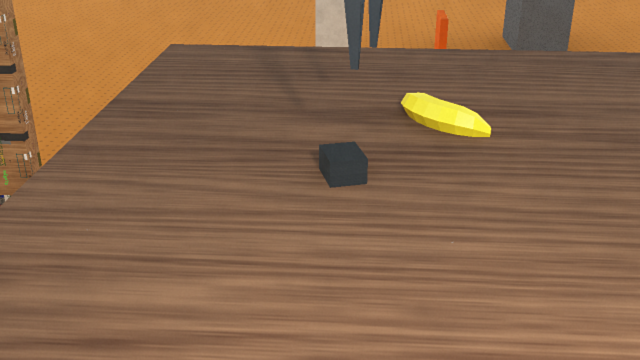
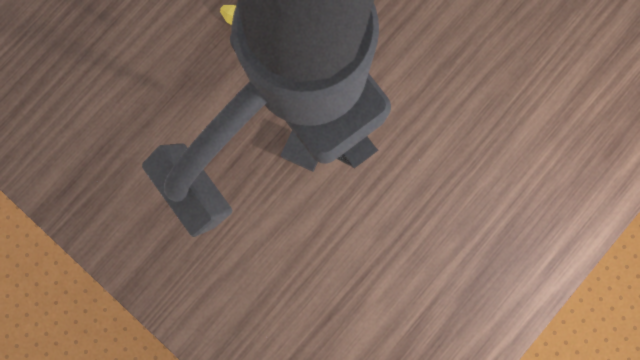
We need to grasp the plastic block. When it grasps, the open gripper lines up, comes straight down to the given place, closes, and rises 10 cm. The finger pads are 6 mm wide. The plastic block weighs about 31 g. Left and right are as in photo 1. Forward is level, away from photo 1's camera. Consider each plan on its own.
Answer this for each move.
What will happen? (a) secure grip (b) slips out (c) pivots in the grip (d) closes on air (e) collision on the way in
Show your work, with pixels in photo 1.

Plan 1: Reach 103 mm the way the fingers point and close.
Open fingertips: (352, 186) and (369, 155)
Their height above the table: 10 mm
Way in: clear.
The fingers overlap it by 15 mm from their tips.
They meet a corner or a slope.
That's too steep for friction to hold.
Answer: b

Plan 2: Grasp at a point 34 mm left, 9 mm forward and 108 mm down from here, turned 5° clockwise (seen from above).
Open fingertips: (309, 186) and (335, 157)
Their height above the table: 5 mm
Way in: clear.
The fingers overlap it by 19 mm from their tips.
They meet a corner or a slope.
That's too steep for friction to hold.
Answer: b

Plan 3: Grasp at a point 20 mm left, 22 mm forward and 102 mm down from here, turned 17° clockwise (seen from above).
Open fingertips: (318, 173) and (357, 148)
Their height above the table: 10 mm
Way in: clear.
The fingers overlap it by 14 mm from their tips.
They meet a corner or a slope.
That's too steep for friction to hold.
Answer: b

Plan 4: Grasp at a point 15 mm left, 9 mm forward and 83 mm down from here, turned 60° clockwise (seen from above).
Open fingertips: (307, 149) and (381, 141)
Their height above the table: 30 mm
Way in: clear.
Between the pads: nothing. They close 6 mm short of it.
Answer: d

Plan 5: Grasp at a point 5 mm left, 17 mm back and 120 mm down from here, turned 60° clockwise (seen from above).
Open fingertips: (317, 200) and (392, 192)
Their height above the table: -8 mm
Way in: a finger hits the table at (392, 183).
Answer: e

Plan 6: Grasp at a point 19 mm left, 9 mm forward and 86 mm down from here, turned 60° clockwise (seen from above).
Open fingertips: (302, 152) and (376, 145)
Their height above the table: 27 mm
Way in: clear.
Between the pads: nothing. They close 2 mm short of it.
Answer: d
